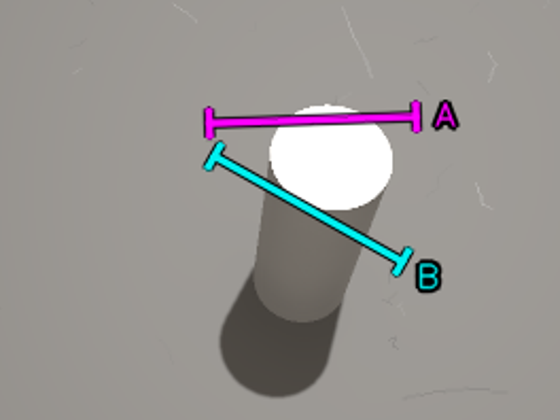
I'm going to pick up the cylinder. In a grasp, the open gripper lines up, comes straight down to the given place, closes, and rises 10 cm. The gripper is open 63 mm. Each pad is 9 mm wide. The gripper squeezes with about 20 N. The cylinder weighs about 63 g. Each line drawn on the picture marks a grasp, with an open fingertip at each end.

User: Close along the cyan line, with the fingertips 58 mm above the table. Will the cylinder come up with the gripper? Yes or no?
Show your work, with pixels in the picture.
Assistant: Open fingertips: [214, 156] and [402, 261]
Way in: clear.
The fingers overlap it by 26 mm from their tips.
Width at the pads: 32 mm
Once gripped, the pads press on it head-on.
Weight: about 63 g
Center of mass: [313, 225], 4 mm horizontally from the middle of where it's gripped
The pads can hold that.
Answer: Yes
